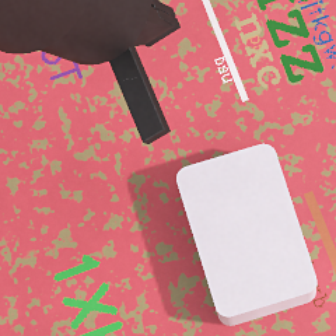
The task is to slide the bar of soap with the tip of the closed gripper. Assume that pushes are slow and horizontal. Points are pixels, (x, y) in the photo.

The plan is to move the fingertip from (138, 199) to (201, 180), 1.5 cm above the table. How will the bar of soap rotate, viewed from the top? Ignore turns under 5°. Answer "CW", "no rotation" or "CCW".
CW

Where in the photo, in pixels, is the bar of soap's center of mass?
(247, 235)

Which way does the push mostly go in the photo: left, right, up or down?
right
